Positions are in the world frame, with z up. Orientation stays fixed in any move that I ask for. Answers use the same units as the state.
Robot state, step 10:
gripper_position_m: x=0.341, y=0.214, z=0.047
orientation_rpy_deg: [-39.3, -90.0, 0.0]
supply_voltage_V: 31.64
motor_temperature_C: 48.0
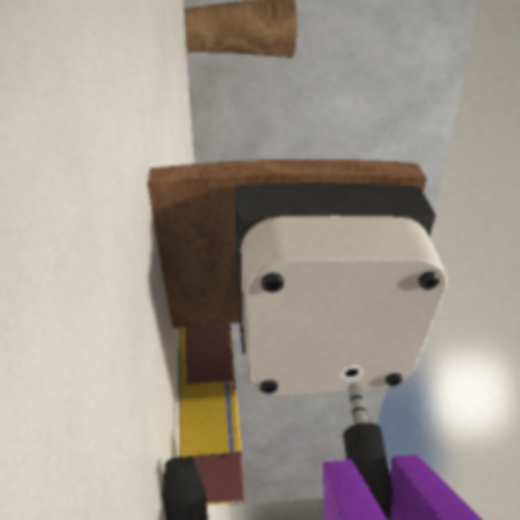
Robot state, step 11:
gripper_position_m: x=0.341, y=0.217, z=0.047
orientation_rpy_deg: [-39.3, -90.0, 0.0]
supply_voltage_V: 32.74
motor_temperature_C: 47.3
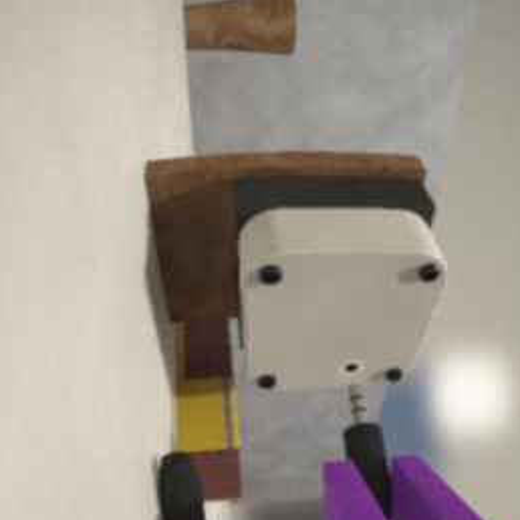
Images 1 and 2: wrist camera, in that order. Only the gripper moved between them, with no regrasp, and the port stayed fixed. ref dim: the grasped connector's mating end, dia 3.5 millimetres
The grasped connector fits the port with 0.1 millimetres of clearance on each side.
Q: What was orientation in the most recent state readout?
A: [-39.3, -90.0, 0.0]
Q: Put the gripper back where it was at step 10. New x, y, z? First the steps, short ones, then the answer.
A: Now at x=0.341, y=0.217, z=0.047
Move by x=0.000, y=-0.003, z=0.000
x: 0.341 + 0.000 = 0.341
y: 0.217 - 0.003 = 0.214
z: 0.047 + 0.000 = 0.047
Answer: x=0.341, y=0.214, z=0.047
